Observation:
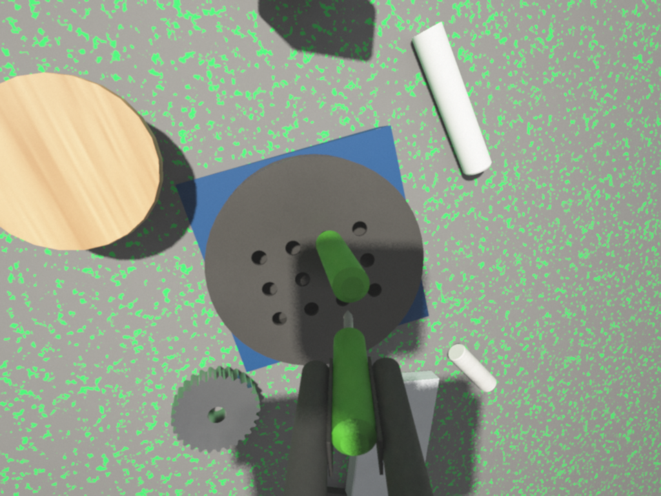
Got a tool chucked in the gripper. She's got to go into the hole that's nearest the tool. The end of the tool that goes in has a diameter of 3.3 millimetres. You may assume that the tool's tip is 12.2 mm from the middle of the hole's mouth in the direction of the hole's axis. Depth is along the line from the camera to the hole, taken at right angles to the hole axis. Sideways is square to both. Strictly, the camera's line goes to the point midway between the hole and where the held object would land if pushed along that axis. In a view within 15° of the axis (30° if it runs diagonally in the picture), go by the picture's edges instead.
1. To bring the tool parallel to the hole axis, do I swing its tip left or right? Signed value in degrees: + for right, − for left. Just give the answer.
-9

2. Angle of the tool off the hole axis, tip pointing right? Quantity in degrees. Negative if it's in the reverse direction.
9

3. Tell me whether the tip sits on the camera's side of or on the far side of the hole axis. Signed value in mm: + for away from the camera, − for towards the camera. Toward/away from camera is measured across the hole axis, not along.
-0.8

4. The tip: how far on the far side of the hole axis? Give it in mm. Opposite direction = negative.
-0.8
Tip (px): x=347, y=310
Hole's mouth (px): x=343, y=299
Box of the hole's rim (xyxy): [335, 292, 350, 306]
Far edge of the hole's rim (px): x=345, y=305
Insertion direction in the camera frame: [-0.14, -0.27, 0.95]
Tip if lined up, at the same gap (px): x=348, y=312
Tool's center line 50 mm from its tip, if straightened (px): x=382, y=392
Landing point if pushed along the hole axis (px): x=342, y=298
